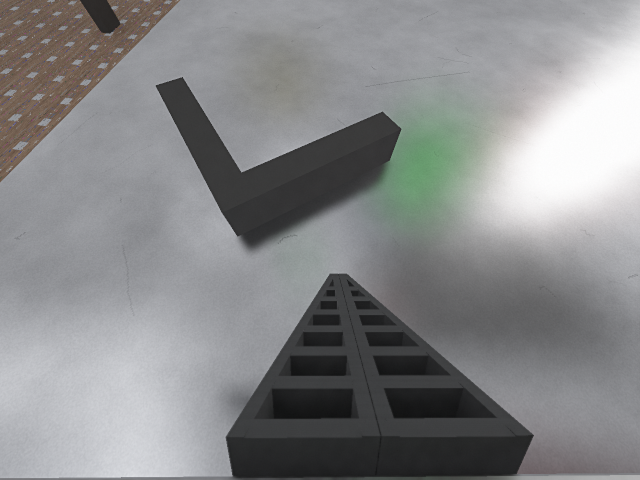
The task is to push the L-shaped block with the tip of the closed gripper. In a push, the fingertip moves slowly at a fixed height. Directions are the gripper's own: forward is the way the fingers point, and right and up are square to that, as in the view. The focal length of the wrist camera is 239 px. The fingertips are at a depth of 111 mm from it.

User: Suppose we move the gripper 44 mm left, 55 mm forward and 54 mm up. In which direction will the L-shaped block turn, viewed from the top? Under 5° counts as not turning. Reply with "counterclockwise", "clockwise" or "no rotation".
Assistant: no rotation
